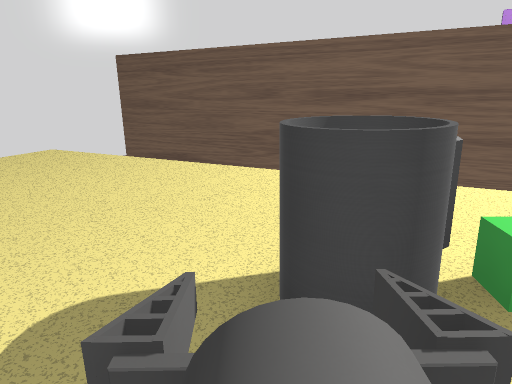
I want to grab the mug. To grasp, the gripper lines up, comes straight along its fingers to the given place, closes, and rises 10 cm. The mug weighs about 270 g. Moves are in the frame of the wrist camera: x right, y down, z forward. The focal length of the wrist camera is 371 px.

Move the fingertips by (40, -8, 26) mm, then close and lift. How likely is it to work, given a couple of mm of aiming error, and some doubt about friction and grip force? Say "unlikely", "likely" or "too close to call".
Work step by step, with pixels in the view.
Open fingertips: (292, 259) and (443, 256)
Their height above the table: 43 mm
Way in: clear.
The fingers overlap it by 5 mm from their tips.
They only catch its edge, so the first finger pushes it aside.
Answer: unlikely
